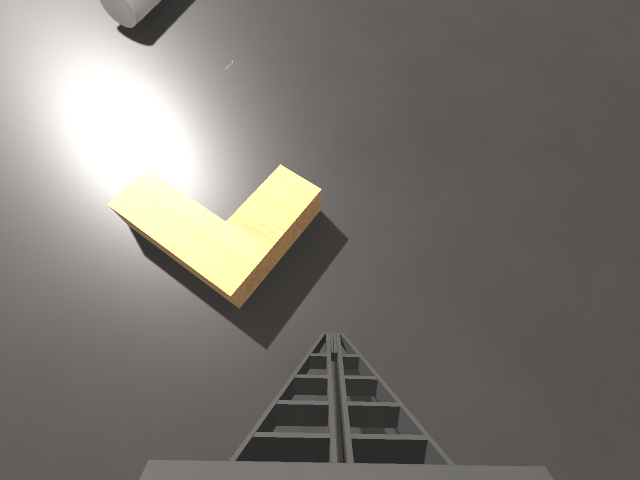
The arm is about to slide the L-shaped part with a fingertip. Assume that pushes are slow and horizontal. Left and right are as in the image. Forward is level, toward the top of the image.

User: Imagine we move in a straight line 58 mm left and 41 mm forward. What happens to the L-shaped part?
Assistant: It slides, and turns clockwise by about 15° (seen from above).

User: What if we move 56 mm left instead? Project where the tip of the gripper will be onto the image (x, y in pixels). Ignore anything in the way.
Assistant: [217, 336]

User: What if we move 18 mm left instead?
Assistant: [296, 336]
